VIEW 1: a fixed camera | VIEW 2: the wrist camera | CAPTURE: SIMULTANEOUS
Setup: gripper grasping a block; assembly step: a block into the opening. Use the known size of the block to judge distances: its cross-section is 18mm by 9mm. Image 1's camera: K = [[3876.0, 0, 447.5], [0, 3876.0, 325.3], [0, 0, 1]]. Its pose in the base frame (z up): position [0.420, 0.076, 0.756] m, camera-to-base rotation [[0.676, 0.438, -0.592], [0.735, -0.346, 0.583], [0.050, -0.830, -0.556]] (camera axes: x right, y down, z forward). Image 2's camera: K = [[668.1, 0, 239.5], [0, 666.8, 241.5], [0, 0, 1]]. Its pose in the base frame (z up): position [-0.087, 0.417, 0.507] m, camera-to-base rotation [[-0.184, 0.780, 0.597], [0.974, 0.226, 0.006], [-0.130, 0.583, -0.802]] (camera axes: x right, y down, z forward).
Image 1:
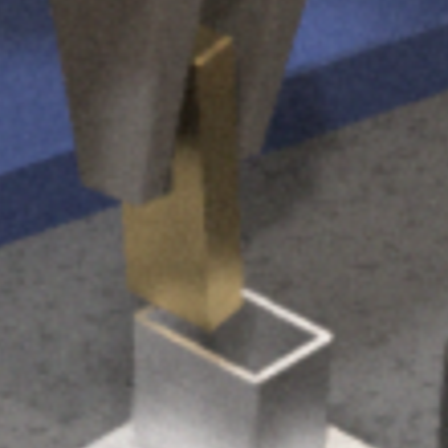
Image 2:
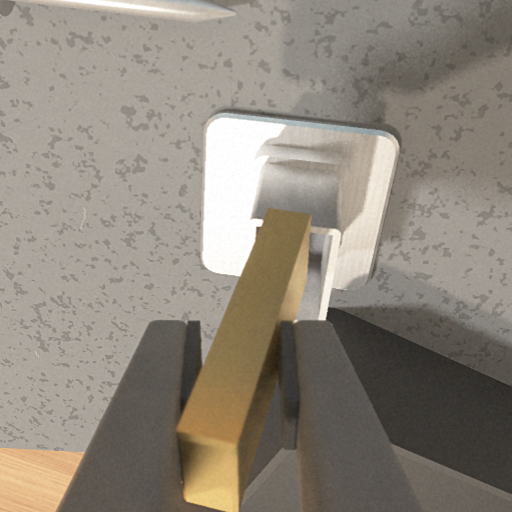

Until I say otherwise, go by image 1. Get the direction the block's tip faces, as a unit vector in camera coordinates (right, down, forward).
[-0.01, 0.75, 0.67]

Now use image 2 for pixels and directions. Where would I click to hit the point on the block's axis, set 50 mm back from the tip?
[222, 434]

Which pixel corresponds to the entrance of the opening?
[288, 276]

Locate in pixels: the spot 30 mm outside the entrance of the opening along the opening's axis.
[276, 376]

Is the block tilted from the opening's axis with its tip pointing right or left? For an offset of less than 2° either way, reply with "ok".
right

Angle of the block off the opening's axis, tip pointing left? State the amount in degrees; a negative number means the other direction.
-8

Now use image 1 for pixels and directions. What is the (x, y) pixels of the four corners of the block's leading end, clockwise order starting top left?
[133, 292], [162, 269], [237, 307], [208, 331]

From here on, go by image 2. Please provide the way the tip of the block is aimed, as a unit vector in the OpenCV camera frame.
[0.26, -0.60, 0.75]

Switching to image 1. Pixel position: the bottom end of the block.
[185, 300]

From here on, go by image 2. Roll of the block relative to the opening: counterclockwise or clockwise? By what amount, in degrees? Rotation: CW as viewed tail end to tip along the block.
counterclockwise, 4°

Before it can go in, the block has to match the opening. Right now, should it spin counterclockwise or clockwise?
clockwise

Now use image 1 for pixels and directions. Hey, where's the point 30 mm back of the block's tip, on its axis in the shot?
[178, 163]

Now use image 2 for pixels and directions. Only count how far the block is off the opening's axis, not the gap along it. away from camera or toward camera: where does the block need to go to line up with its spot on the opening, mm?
away from camera, 10.1 mm

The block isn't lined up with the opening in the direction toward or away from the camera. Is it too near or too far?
Too near

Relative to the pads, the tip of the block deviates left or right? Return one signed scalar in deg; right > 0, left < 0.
15

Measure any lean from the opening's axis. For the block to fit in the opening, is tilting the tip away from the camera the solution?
Yes

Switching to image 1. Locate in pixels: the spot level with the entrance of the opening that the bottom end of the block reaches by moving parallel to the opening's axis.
[185, 305]

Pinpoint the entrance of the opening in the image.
[232, 326]

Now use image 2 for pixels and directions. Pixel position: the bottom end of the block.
[288, 242]

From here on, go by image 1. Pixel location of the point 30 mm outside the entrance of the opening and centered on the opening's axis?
[235, 175]

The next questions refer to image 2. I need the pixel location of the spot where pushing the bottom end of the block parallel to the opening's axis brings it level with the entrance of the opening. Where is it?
[289, 240]

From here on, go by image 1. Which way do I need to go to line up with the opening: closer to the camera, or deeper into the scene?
Closer to the camera.

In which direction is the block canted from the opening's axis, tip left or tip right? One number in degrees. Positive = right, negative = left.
3

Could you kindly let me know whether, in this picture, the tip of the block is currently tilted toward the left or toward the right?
The tip is tilted toward the right.
